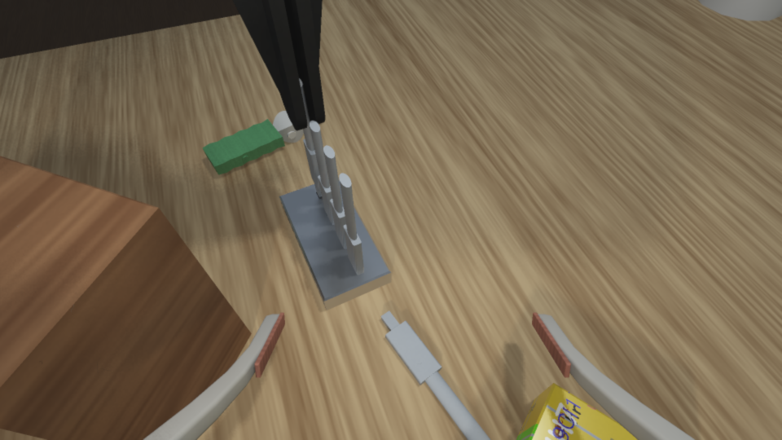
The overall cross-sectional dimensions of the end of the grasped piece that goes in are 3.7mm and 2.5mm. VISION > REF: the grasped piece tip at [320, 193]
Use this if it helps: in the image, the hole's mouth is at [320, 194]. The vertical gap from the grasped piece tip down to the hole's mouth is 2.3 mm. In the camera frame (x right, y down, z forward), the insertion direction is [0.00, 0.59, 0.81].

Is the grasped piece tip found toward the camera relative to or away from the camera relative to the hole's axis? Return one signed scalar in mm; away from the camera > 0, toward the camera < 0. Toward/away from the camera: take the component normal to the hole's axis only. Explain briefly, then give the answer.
Tip at [320, 193], hole at [320, 194]
Gap along the axis ≈ 2.3 mm
Pushed straight in, it lands at [321, 196]
Its miss has a component of 2.4 px toward the camera
Scale that way ≈ 1.84 px/mm
Offset = 2.4 / 1.84 = 1.3 mm
Answer: -1.3
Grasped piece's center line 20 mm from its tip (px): [313, 158]
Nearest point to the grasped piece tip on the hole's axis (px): [320, 190]
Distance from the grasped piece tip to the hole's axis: 1.3 mm
